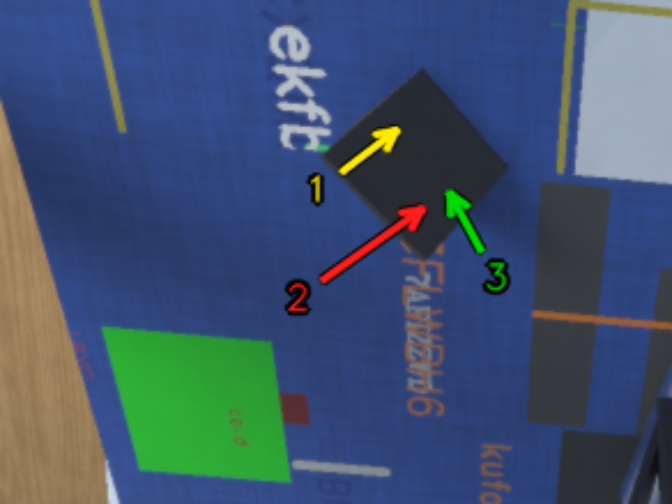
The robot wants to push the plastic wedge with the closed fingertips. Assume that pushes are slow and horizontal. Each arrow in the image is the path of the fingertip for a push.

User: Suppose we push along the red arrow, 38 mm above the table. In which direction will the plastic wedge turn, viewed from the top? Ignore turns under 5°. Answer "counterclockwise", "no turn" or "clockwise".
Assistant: counterclockwise
